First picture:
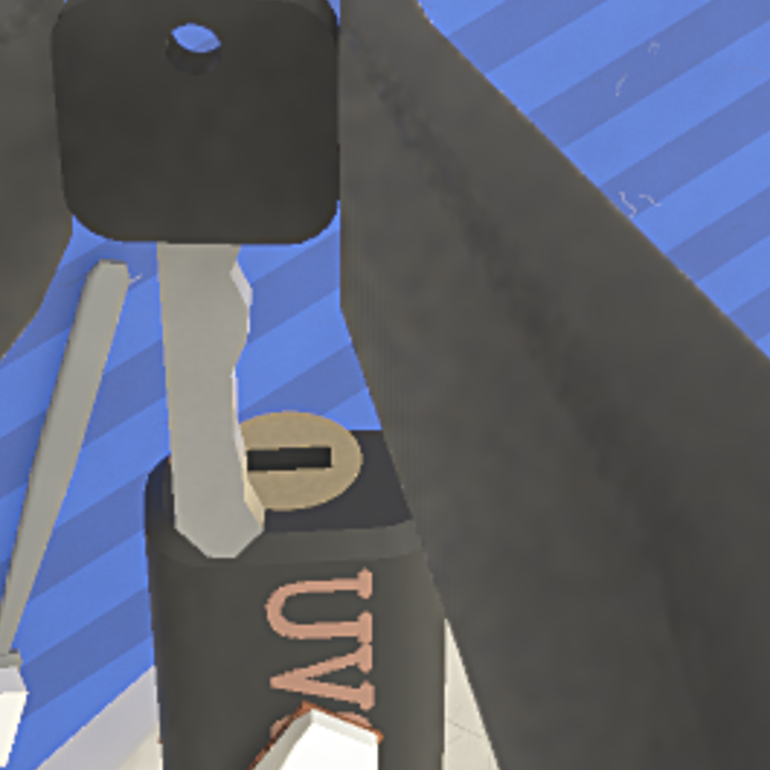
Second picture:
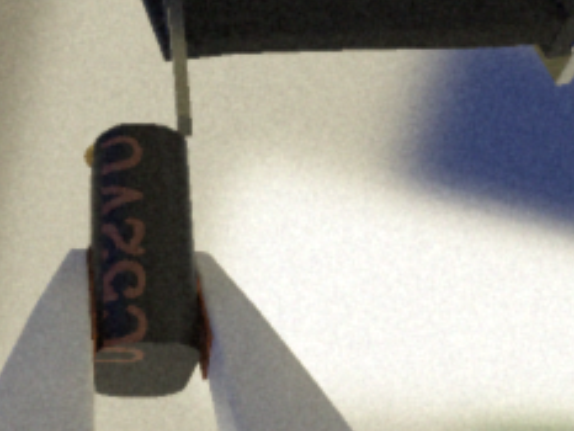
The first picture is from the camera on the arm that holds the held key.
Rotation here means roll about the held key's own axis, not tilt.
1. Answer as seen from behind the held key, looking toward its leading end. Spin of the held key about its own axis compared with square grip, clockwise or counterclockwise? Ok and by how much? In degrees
3° clockwise
